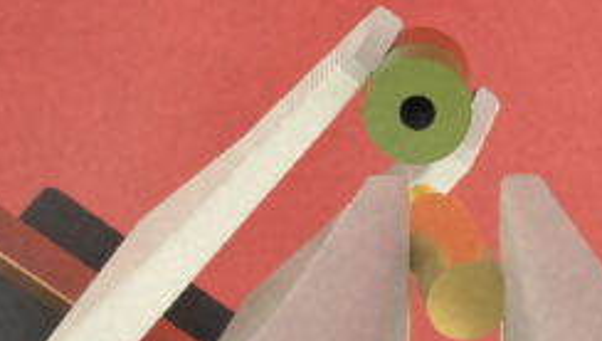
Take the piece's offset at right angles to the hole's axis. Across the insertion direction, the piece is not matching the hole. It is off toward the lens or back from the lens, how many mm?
Back from the lens, 5.7 mm.
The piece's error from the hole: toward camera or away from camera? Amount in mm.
Away from camera, 5.7 mm.
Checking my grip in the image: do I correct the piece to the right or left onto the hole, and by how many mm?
Left, 1.6 mm
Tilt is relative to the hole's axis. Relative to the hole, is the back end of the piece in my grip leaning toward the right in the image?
Yes
